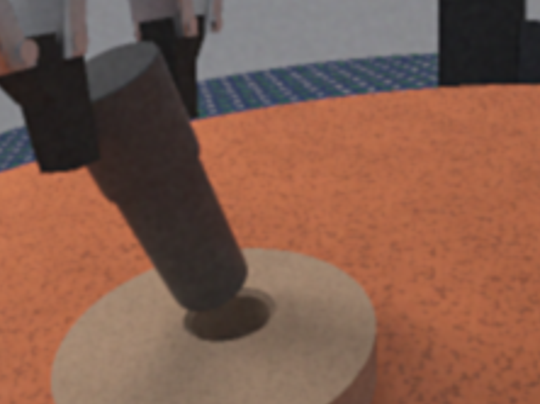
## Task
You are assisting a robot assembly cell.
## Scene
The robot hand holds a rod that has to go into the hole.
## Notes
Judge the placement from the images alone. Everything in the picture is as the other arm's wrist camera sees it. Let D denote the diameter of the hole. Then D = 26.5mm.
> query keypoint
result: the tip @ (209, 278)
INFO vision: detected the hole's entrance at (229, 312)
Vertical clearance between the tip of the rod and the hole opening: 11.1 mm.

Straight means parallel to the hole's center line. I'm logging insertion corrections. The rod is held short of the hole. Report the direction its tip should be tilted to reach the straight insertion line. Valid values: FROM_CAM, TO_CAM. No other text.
TO_CAM
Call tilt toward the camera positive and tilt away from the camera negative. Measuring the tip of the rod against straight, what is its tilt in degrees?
-15°
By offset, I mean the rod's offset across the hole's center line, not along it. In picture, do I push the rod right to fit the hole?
Yes
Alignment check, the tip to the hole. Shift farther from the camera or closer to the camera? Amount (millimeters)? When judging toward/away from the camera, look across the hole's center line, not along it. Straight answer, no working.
Closer, 4.9 mm
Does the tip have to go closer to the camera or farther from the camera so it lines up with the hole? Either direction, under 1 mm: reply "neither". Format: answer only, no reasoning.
Closer
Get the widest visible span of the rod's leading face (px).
81 px
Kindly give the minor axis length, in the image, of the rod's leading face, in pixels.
55 px
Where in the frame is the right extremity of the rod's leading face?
(247, 264)
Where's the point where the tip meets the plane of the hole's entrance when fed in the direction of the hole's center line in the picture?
(216, 307)
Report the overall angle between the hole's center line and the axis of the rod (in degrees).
19 degrees
